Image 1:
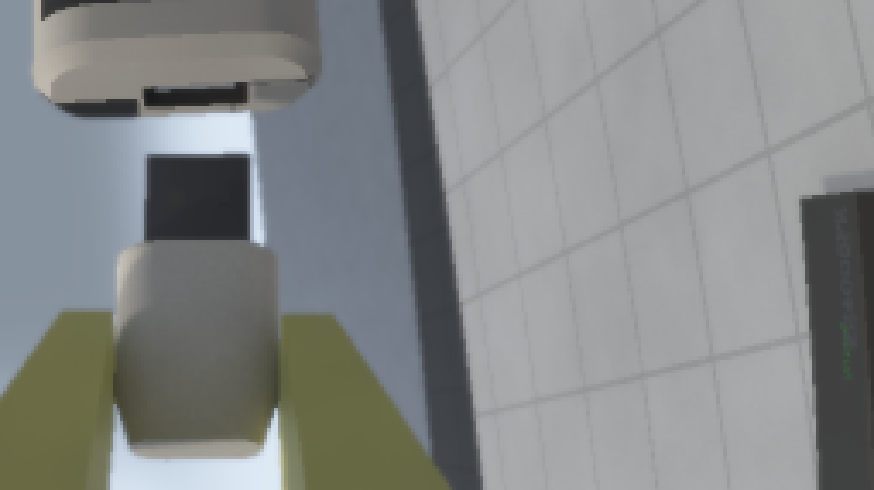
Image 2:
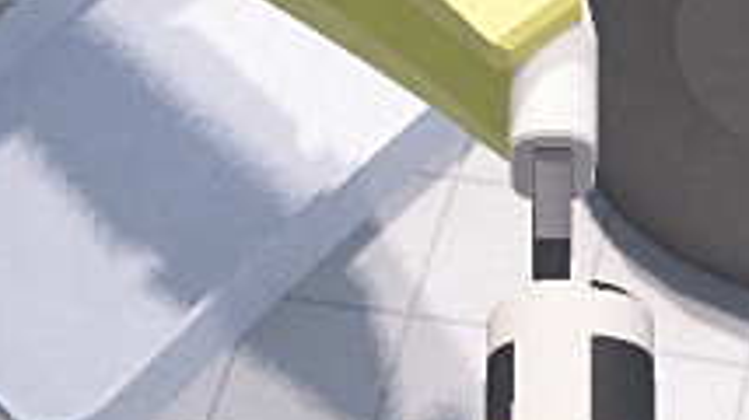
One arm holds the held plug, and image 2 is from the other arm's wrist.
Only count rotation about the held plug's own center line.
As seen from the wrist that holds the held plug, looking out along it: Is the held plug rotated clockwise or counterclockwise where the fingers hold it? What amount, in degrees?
counterclockwise, 3.0°
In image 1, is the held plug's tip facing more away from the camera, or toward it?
away
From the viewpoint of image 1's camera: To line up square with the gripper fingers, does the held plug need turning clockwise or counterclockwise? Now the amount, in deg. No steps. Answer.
clockwise, 3.0°
